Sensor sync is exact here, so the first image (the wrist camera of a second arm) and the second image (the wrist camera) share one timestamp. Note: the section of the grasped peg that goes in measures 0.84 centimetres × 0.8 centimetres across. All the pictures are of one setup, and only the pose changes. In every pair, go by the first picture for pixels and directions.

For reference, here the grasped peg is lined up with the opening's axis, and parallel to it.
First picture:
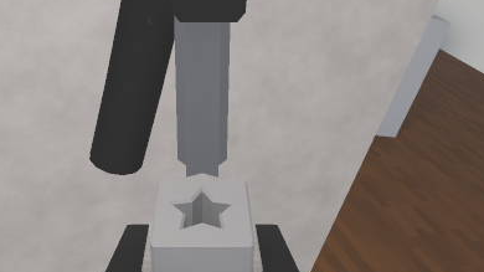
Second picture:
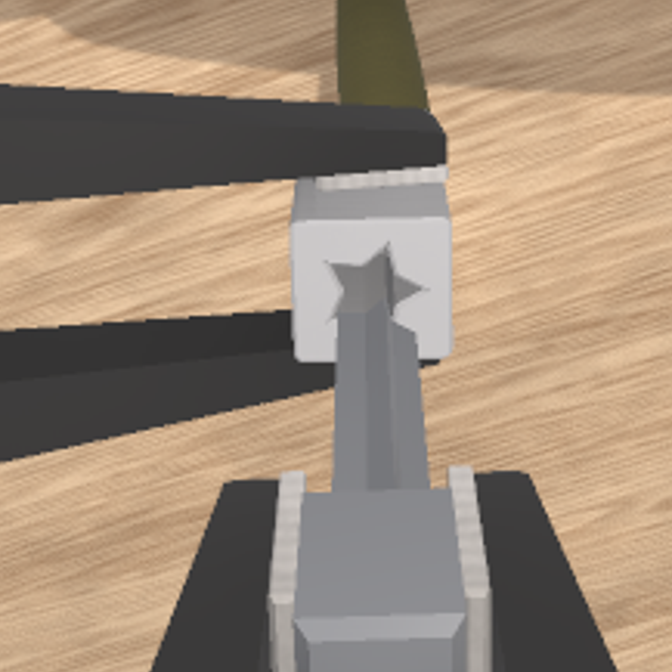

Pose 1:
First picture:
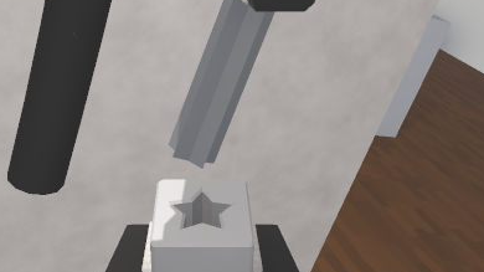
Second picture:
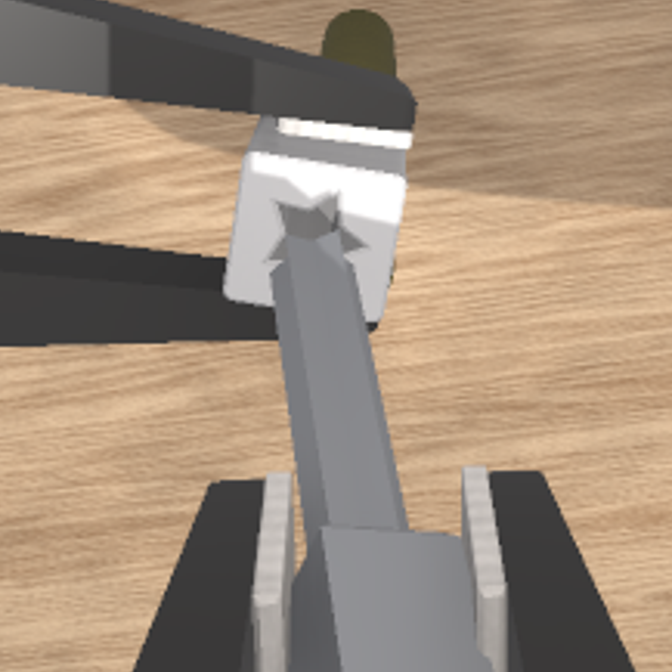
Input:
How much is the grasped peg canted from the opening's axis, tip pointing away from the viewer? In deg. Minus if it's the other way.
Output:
-14
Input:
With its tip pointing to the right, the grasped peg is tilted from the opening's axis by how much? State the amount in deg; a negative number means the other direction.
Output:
-21
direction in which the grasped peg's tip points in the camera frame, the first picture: [-0.35, 0.92, 0.18]

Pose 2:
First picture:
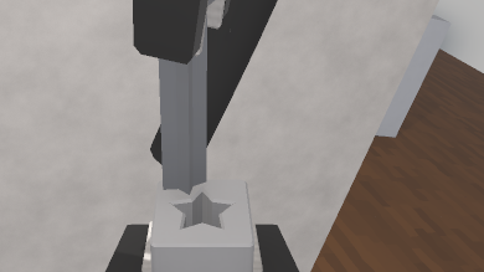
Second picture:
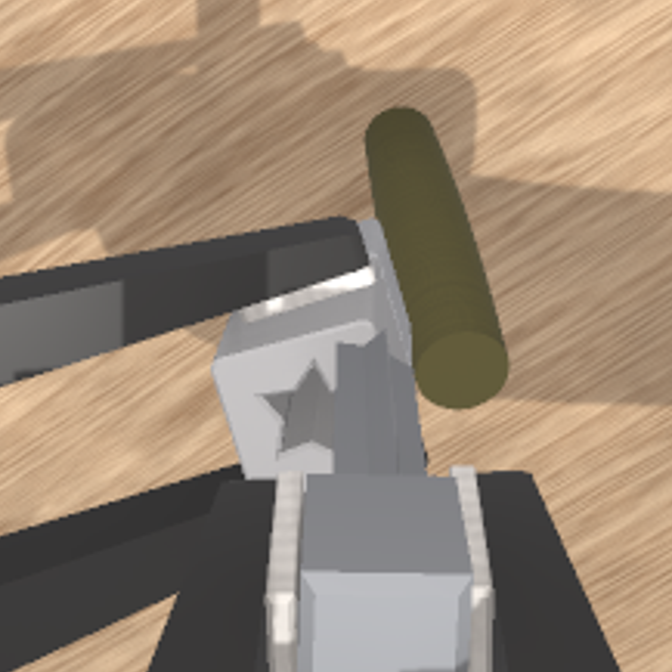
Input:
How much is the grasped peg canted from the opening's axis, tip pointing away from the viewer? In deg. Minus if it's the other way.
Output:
-3
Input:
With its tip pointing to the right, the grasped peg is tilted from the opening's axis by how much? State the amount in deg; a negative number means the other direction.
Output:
0
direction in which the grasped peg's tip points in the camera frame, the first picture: [0.00, 0.92, 0.39]

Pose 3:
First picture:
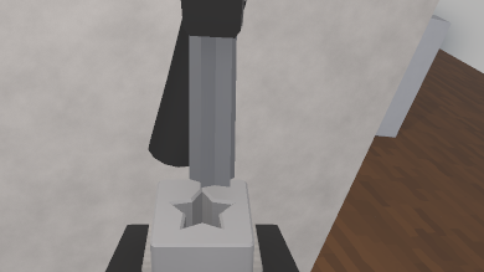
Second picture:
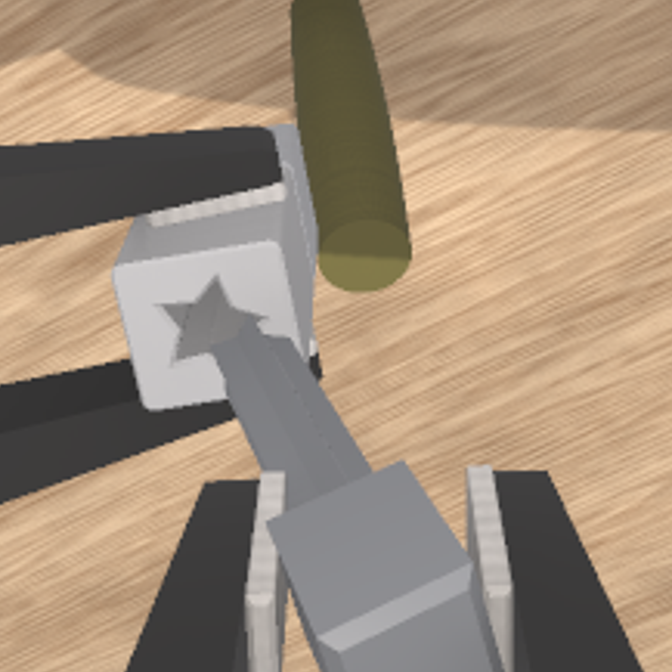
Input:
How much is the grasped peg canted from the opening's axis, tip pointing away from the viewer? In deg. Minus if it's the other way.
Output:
-18
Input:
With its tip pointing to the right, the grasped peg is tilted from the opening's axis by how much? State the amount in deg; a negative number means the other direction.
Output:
0
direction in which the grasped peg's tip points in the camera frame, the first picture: [-0.01, 0.99, 0.13]
